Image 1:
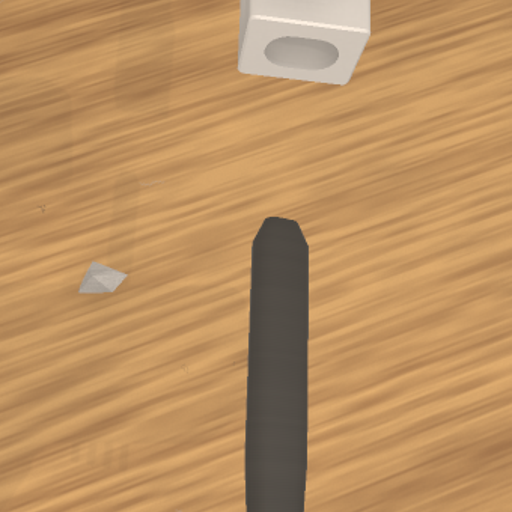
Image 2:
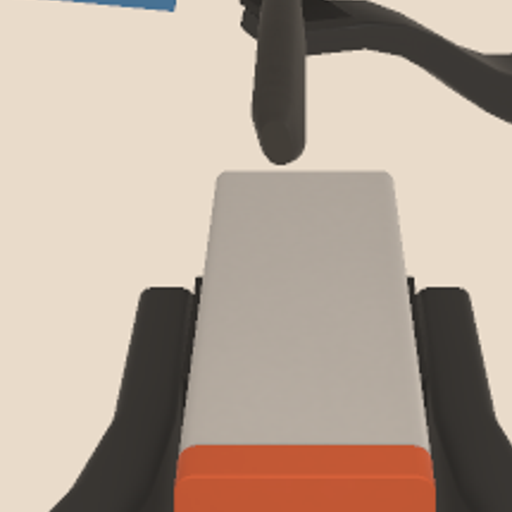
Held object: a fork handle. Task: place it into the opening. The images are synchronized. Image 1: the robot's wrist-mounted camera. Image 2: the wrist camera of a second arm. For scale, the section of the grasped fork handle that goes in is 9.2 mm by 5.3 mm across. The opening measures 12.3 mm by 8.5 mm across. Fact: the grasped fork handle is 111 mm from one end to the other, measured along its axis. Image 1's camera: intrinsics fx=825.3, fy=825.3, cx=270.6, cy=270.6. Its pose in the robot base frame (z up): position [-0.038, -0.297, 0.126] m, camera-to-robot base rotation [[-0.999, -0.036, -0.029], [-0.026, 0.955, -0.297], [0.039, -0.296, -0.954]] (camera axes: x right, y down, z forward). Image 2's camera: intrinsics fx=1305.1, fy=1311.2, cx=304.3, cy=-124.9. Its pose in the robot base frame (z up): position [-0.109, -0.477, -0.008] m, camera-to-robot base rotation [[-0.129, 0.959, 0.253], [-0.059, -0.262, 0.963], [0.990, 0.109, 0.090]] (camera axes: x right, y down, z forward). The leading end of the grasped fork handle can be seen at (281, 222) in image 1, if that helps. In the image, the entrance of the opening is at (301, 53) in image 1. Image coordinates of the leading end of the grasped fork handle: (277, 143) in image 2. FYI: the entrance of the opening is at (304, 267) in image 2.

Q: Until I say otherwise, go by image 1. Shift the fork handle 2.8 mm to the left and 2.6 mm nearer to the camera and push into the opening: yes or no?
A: No. That move goes the wrong way. Twist the fork handle 15° anticlockwise, as seen from its back end. Move the fork handle 2.8 mm to the right and 2.6 mm nearer to the camera. Then guide it straight in.
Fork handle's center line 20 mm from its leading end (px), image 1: (278, 346)
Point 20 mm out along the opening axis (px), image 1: (300, 161)
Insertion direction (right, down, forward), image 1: [0.02, -0.94, 0.35]
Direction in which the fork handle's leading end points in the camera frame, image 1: [0.02, -0.94, 0.35]
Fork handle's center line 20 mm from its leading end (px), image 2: (280, 72)
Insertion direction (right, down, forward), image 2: [0.00, 0.26, -0.97]
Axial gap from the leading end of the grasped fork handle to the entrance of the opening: 29.3 mm
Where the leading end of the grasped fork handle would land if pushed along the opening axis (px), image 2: (271, 290)
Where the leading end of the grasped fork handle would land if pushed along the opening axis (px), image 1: (284, 62)
